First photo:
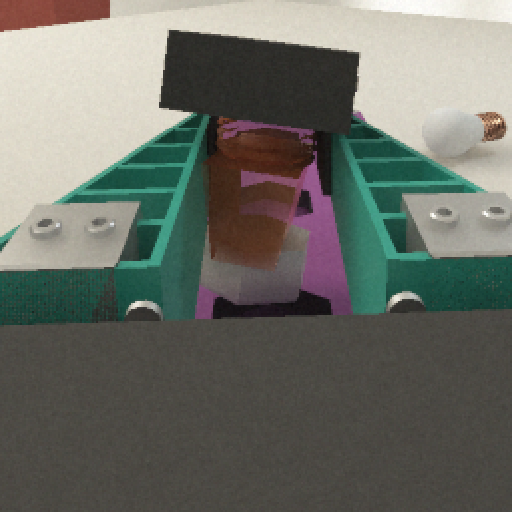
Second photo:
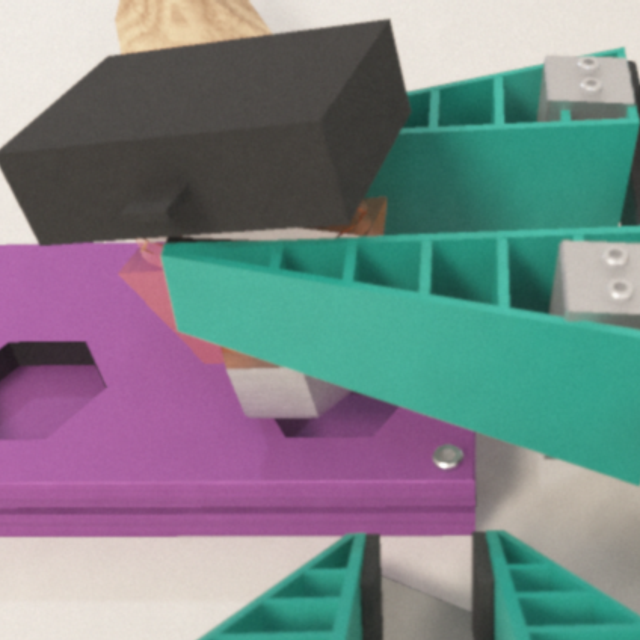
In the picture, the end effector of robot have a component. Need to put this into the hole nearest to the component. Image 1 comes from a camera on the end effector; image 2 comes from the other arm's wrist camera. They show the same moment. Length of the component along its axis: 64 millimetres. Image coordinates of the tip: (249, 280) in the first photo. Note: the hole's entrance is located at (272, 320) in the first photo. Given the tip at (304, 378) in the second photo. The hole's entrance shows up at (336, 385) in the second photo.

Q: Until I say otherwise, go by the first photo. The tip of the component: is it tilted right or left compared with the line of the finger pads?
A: Left

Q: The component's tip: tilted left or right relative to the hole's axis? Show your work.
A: Tip at (249, 280)
50 mm back along its center line: (273, 94)
If it were straight, that would be at (253, 98)
The difference has a component of 19.7 px right
At about 3.89 px/mm, that's 19.7 / 3.89 = 5.1 mm
Its upper end leans asin(5.1 / 50) = 6° that way, so its tip points left
So: Left

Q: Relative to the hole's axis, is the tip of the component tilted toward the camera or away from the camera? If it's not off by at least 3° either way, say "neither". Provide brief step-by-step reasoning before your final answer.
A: If it were straight, the component would be seen about 57° from end-on
It's seen about 67° from end-on
Its upper end leans 67 - 57 = 10° away from the camera, so its tip points toward the camera
So: Toward

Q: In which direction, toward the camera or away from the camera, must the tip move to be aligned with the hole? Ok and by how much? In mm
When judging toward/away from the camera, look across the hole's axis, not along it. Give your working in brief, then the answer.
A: The first photo: tip at (249, 280), hole at (272, 320)
The second photo: tip at (304, 378), hole at (336, 385)
Let g be the gap along the axis, d the offset away from the first photo's camera, and s the offset to the right in the first photo
s ≈ -6.3 mm
In the first photo it looks 9.4 mm out along the axis: 0.81 g + 0.59 d + 0.01 s = 9.4
In the second photo it looks -6.4 mm across the axis (right is positive): -0.98 d + 0.21 s = -6.4
Solving: g = 7.9 mm, d = 5.2 mm
So: Toward, 5.2 mm

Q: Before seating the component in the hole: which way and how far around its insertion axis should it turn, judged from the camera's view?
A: counterclockwise 10°

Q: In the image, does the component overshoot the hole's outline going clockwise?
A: Yes.

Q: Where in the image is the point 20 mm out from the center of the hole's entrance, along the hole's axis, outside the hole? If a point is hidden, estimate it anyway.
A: (274, 249)

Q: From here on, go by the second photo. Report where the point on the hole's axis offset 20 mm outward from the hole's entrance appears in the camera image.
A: (325, 314)

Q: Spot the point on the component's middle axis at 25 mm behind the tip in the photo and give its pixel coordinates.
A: (268, 277)

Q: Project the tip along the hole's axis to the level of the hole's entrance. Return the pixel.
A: (309, 405)

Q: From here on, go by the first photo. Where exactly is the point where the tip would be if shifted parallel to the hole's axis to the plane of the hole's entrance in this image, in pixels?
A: (249, 307)

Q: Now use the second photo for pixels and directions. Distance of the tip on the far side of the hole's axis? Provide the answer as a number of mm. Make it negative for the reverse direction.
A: -4.9
